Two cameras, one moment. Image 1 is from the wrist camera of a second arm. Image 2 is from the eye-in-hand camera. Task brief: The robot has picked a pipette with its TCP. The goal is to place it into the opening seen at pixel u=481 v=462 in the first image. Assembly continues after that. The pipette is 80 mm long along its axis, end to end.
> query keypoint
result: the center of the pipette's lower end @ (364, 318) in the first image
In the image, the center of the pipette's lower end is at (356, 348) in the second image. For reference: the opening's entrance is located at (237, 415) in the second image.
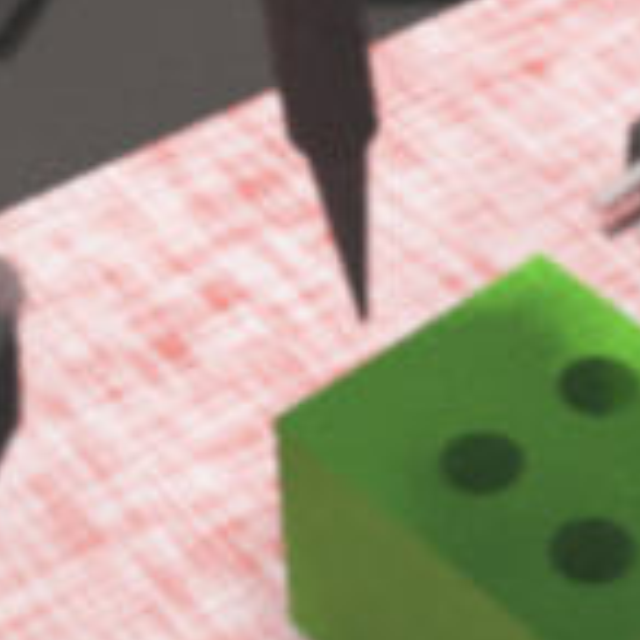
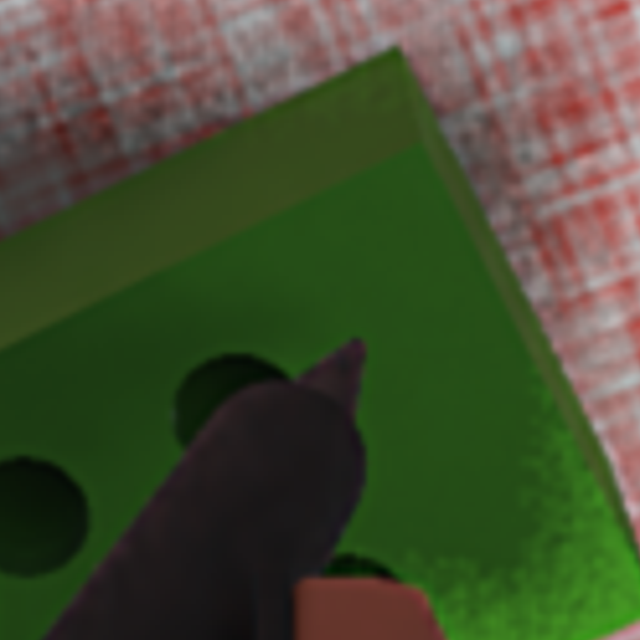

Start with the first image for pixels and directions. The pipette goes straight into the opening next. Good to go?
Not yet. Swing the pipette's rear end 3° right and 10° to the far side, pivoting on its tip. Shift the pipette 10.7 mm right and 4.9 mm to the near side. Then guide it straight in.
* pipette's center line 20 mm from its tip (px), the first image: (342, 187)
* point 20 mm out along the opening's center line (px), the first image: (477, 311)
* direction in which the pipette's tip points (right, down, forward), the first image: [0.04, 0.63, 0.78]
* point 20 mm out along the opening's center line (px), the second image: (237, 524)
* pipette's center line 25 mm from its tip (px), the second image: (294, 446)
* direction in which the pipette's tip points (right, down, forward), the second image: [0.19, -0.22, 0.96]
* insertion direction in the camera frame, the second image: [0.03, -0.32, 0.95]
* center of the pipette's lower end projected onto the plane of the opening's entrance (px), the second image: (347, 277)
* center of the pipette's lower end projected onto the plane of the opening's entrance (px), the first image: (370, 431)
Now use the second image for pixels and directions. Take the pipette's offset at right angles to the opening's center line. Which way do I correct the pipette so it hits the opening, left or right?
left
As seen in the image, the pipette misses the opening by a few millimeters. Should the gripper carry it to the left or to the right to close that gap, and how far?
To the left, 7.6 mm
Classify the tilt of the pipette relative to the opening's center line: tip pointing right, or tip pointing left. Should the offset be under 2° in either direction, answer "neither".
right
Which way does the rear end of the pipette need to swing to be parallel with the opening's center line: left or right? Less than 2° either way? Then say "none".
right
